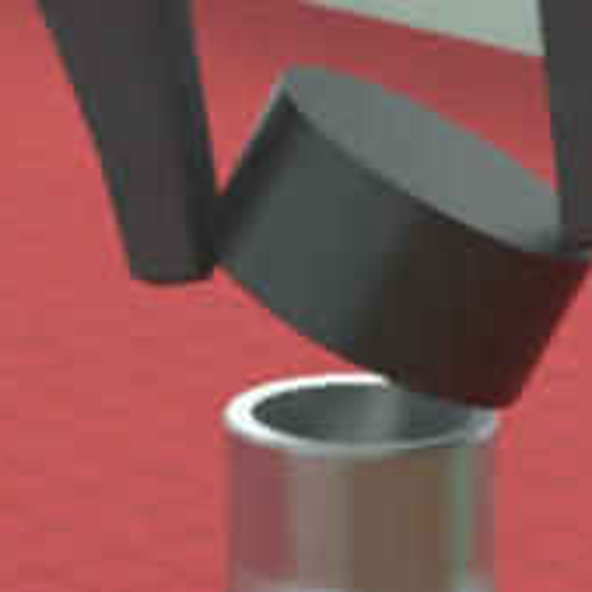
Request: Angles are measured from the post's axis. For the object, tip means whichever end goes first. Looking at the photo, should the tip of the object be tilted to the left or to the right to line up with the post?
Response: To the right.
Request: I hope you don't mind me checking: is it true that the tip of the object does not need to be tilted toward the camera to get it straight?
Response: No
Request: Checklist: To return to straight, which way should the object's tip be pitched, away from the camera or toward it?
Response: The tip should be pitched 3° toward the camera.
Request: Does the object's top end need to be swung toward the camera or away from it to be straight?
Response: The top end needs to be swung away from the camera.
